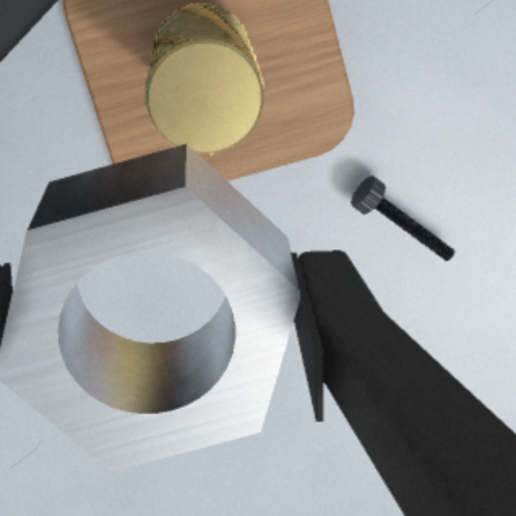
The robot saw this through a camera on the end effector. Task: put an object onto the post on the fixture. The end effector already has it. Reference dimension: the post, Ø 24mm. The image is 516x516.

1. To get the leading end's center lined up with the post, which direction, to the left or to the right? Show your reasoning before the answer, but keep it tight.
Leading end at (153, 272), post at (205, 98)
Gap along the axis ≈ 38.0 mm
Pushed straight on, it lands at (160, 191)
Its miss has a component of 42.2 px to the left
Scale that way ≈ 5.09 px/mm
Offset = 42.2 / 5.09 = 8.3 mm
Answer: Right

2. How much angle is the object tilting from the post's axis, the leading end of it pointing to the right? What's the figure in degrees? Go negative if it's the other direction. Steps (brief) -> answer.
Leading end at (153, 272)
20 mm back along its center line: (147, 333)
If it were straight, that would be at (147, 333)
The difference has a component of 0.5 px to the left
At about 7.21 px/mm, that's 0.5 / 7.21 = 0.1 mm
Its rear end leans asin(0.1 / 20) = 0° that way
Answer: 0

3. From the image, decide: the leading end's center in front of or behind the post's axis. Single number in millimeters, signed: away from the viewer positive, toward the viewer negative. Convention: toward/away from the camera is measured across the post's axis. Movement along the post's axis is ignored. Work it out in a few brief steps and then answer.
Leading end at (153, 272), post at (205, 98)
Gap along the axis ≈ 38.0 mm
Pushed straight on, it lands at (160, 191)
Its miss has a component of 94.6 px away from the viewer
Scale that way ≈ 4.88 px/mm
Offset = 94.6 / 4.88 = 19.4 mm
Answer: 19.4
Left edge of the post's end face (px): (149, 96)
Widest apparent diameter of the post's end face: 112 px
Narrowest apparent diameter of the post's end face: 107 px
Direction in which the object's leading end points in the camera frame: [-0.03, -0.23, 0.97]
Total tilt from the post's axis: 0°
